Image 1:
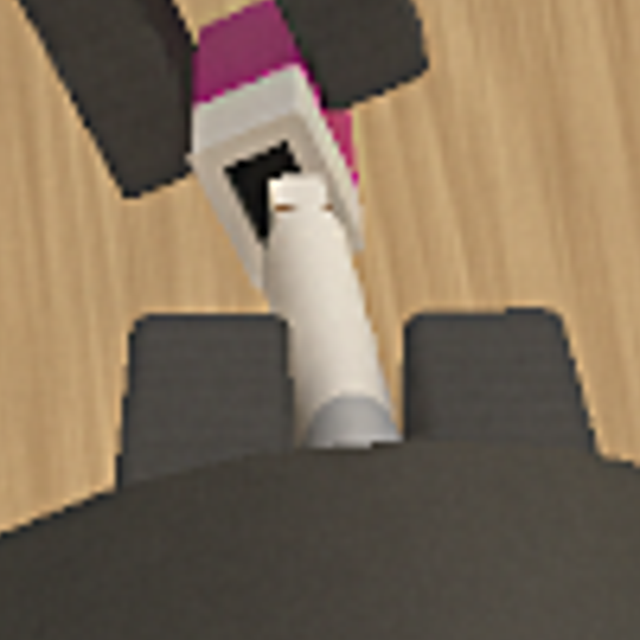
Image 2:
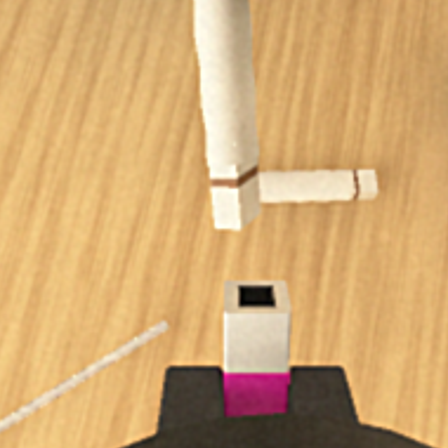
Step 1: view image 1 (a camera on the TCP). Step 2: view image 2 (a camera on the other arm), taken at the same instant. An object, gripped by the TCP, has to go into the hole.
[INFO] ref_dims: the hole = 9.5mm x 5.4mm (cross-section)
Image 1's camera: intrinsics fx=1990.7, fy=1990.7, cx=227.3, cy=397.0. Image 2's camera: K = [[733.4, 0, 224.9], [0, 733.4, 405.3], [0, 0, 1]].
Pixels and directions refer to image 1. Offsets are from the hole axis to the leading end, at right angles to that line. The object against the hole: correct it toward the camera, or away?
away
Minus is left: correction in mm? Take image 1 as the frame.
-1.5 mm
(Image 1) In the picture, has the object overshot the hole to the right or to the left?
It has overshot to the right.
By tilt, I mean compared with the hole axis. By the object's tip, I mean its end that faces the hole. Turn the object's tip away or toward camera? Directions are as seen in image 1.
toward
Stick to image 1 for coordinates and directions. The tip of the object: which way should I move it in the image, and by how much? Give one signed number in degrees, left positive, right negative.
-4.1°
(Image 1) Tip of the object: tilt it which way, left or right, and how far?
4.1° to the right
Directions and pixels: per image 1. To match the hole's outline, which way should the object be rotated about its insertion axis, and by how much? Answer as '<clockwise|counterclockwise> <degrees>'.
counterclockwise 23.8
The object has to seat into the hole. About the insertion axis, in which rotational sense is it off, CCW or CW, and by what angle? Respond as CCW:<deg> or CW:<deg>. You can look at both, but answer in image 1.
CW:23.8
